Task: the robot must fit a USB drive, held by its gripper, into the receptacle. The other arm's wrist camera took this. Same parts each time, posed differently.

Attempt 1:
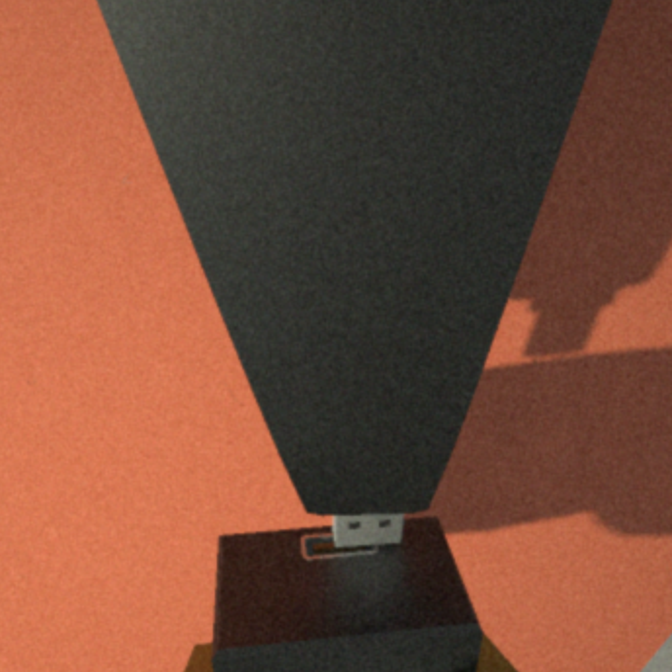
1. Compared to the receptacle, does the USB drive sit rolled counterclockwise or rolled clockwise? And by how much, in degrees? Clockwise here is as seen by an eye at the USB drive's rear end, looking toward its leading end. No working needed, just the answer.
2° clockwise

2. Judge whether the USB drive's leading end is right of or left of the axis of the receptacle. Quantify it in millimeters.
5.0 mm right

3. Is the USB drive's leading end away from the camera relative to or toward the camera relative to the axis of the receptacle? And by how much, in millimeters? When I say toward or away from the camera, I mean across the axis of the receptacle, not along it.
0.9 mm away

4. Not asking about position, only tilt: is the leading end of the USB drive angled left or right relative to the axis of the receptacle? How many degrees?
1° left

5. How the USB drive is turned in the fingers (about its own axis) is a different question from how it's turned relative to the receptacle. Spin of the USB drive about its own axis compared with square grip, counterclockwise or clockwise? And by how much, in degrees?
6° counterclockwise

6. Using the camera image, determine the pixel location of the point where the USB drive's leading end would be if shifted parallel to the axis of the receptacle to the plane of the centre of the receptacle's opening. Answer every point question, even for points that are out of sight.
(366,541)

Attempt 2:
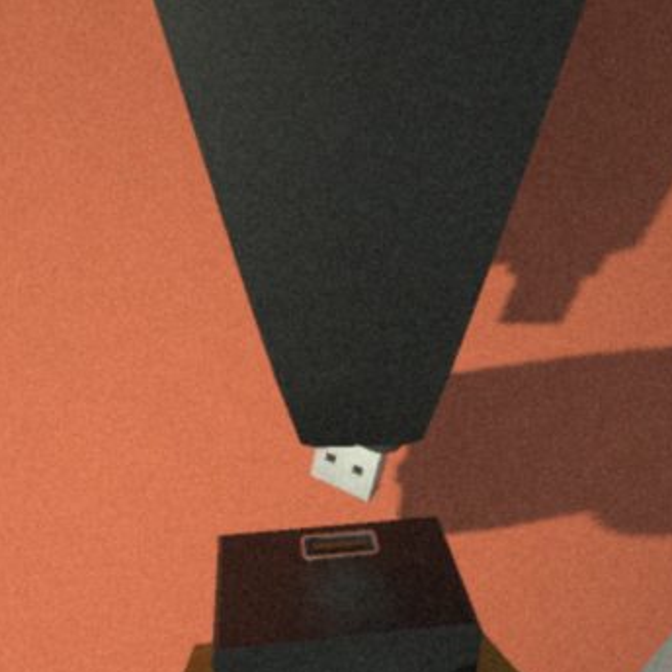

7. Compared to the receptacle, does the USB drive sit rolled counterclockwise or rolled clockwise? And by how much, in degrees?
34° clockwise

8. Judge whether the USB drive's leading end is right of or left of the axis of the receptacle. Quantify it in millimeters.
1.0 mm right

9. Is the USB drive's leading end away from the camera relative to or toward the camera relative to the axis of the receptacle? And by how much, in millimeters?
5.0 mm away

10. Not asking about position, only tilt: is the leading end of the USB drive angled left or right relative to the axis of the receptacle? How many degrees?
11° left

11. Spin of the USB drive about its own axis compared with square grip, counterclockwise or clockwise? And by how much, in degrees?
30° clockwise

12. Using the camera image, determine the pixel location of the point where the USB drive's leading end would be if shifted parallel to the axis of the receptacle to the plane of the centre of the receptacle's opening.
(344,526)

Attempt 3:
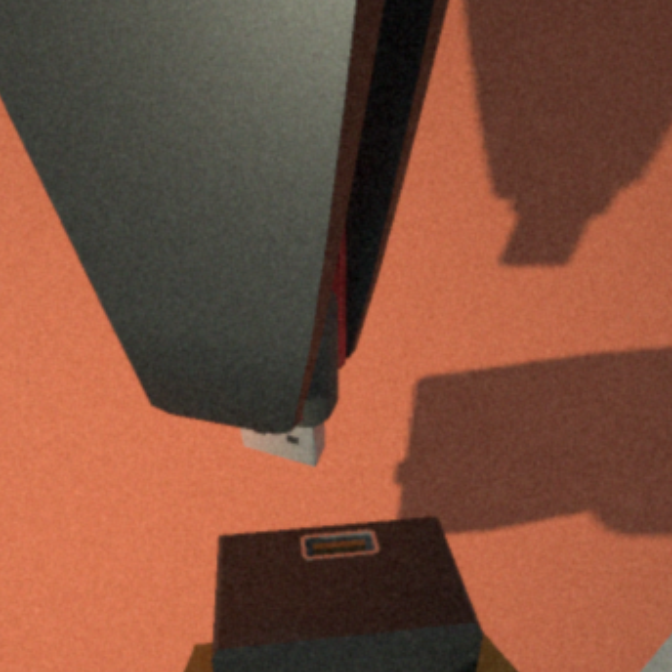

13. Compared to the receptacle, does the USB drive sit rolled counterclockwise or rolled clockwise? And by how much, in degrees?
27° clockwise

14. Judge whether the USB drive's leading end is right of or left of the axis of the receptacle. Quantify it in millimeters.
8.5 mm left

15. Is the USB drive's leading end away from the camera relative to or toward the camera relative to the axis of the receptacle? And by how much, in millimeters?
5.0 mm toward

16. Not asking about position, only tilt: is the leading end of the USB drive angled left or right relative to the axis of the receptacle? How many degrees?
1° right

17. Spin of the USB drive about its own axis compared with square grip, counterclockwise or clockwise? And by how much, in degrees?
1° counterclockwise

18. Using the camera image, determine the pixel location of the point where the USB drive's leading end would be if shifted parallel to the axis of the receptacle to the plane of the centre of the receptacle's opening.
(292,565)

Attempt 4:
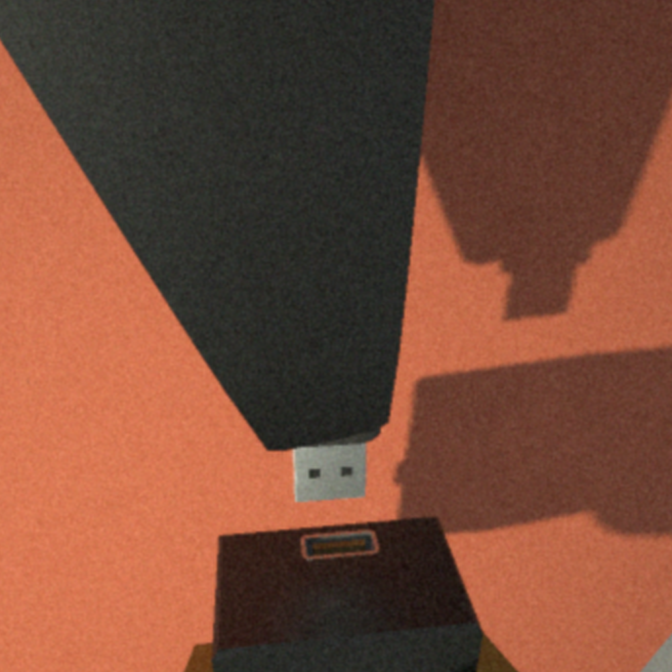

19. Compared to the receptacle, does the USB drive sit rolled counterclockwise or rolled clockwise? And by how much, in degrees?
0°

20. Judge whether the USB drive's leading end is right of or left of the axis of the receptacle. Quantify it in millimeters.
1.6 mm left

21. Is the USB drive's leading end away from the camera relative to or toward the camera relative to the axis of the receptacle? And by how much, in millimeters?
0.2 mm toward

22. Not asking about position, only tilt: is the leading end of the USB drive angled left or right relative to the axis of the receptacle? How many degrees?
0°

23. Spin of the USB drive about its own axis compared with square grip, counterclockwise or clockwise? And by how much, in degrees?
0°

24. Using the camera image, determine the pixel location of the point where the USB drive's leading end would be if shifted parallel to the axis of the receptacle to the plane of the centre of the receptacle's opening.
(330,545)

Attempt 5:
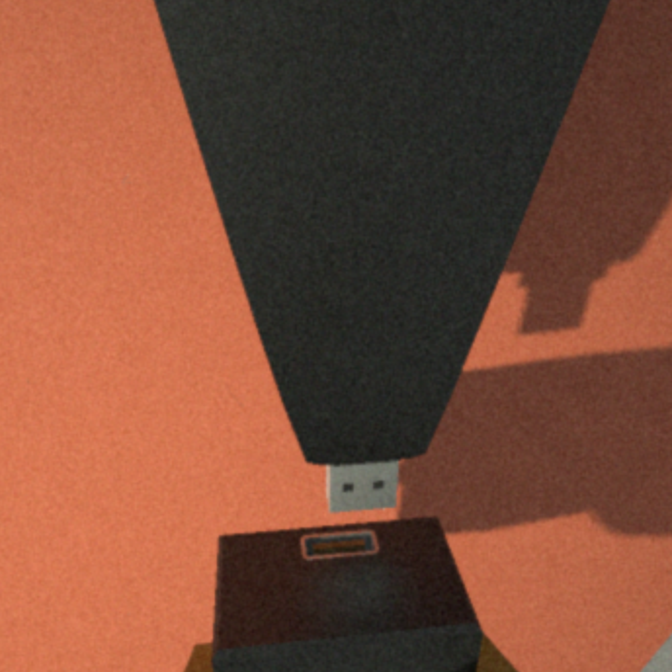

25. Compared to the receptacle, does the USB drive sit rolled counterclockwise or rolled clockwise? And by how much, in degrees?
0°

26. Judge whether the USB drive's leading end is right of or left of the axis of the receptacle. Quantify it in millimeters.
3.9 mm right

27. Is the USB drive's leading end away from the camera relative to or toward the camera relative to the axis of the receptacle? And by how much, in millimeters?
2.5 mm away

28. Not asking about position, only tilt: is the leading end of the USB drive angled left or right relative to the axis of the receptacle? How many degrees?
0°

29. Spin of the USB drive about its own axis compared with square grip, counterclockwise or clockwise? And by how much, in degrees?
0°

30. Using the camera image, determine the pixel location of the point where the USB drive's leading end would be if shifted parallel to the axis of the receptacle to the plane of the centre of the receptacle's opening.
(360,535)

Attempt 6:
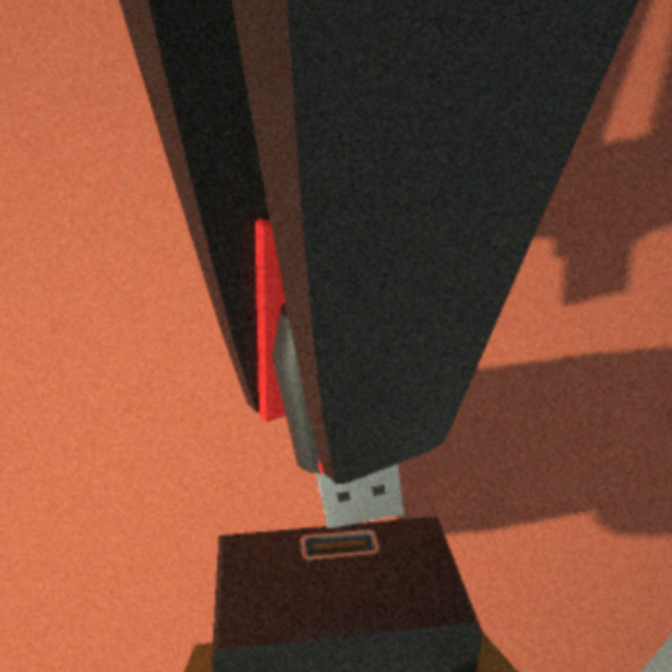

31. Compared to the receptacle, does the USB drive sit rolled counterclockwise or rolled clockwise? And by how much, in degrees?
2° clockwise

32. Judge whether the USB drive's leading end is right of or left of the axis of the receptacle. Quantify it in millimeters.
4.2 mm right

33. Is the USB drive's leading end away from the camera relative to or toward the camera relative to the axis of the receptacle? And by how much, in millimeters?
9.5 mm toward

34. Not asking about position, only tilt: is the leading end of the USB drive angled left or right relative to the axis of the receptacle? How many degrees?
8° right

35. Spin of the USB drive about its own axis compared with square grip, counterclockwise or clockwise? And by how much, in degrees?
29° clockwise

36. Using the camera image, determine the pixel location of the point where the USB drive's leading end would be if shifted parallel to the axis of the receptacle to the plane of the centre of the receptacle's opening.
(363,582)

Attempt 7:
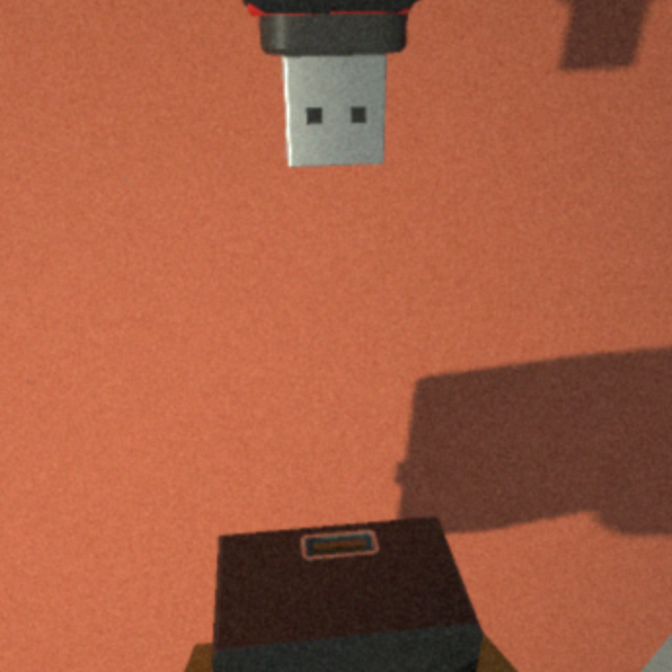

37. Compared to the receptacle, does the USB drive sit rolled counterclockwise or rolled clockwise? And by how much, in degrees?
0°

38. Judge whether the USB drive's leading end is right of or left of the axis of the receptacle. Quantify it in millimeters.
0.0 mm

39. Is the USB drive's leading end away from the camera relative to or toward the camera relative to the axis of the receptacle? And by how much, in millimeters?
0.0 mm

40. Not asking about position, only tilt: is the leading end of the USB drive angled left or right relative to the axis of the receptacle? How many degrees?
0°

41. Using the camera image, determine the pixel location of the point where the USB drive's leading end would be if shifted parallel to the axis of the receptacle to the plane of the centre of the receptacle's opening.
(339,544)

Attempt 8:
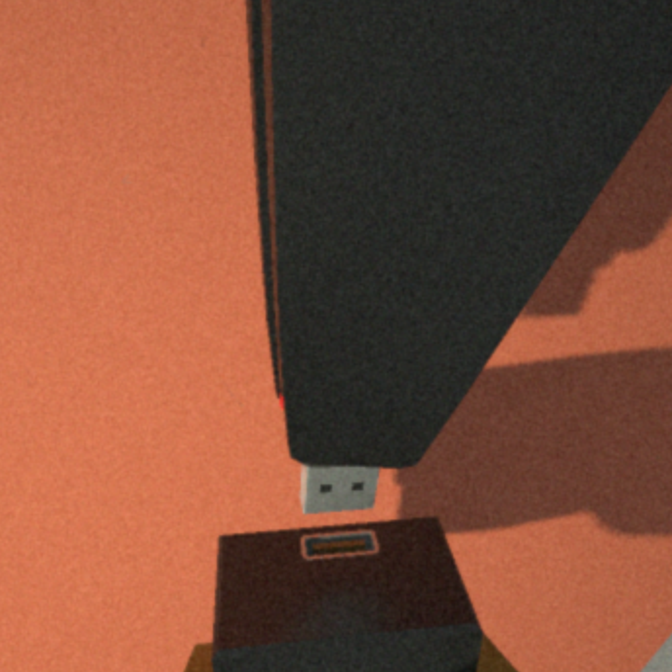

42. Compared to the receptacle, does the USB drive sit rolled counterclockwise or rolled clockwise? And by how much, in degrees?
4° counterclockwise

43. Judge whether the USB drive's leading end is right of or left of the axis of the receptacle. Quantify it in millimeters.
0.4 mm left

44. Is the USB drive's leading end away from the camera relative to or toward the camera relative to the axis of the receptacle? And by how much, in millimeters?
2.7 mm toward

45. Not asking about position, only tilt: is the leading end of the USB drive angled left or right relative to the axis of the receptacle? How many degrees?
5° left

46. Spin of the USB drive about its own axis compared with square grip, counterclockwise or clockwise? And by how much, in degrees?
0°

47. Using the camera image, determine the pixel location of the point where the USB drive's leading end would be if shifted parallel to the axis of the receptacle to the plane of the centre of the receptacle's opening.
(337,554)
